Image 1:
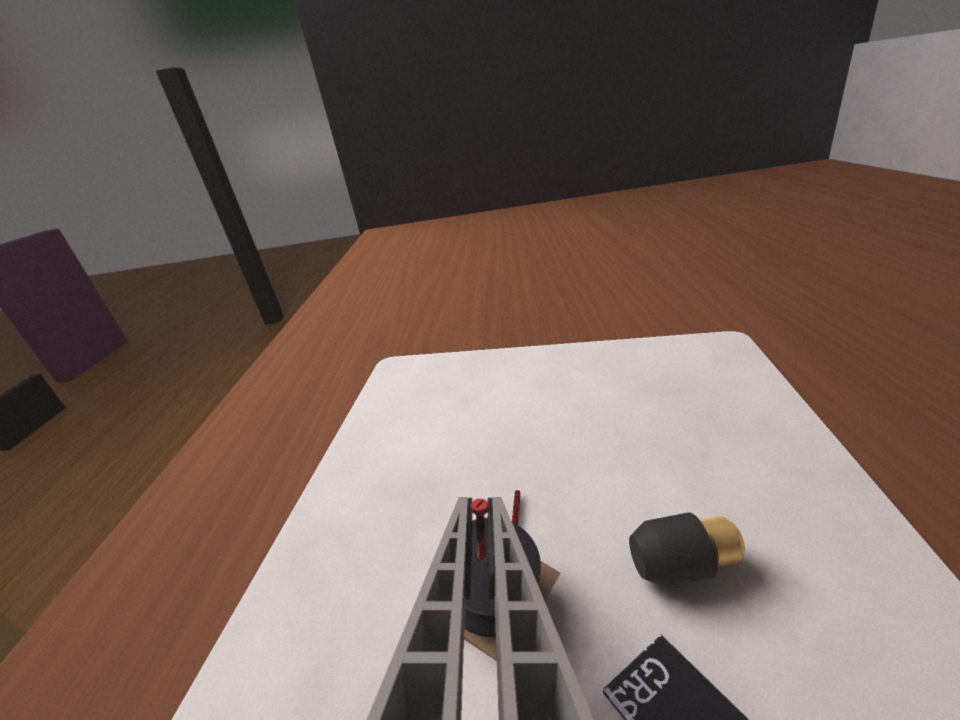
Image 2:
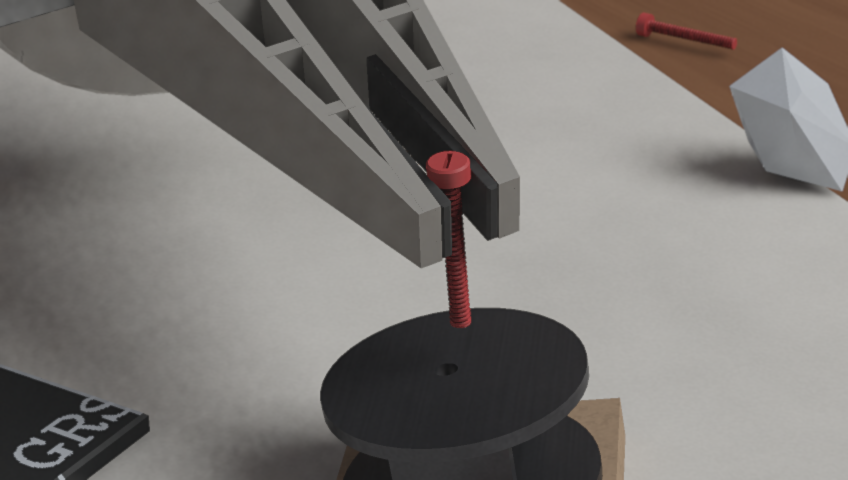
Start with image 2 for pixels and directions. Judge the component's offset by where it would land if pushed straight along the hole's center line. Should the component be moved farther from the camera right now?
No

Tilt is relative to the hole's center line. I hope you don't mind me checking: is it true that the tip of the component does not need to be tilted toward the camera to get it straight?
No

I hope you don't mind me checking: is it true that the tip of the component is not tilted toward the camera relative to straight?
Yes

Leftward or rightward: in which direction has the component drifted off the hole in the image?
Rightward

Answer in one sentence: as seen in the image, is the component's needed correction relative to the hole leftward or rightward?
Its needed correction is leftward.

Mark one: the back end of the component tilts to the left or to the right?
right

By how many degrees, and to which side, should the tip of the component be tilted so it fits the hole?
4.1° to the right
